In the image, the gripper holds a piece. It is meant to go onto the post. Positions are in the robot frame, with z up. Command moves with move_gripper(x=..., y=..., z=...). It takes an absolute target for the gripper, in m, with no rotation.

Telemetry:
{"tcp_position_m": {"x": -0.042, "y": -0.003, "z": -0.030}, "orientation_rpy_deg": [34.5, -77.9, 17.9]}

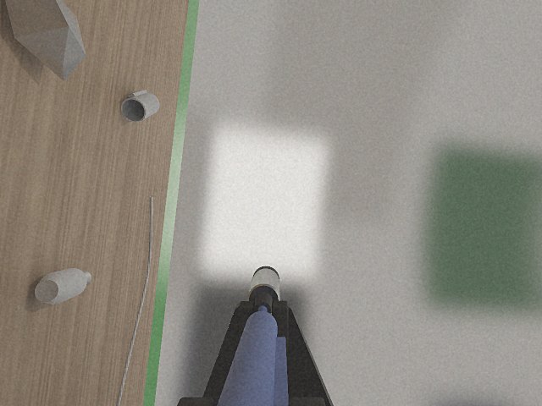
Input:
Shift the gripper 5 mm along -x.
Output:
move_gripper(x=-0.047, y=-0.003, z=-0.030)
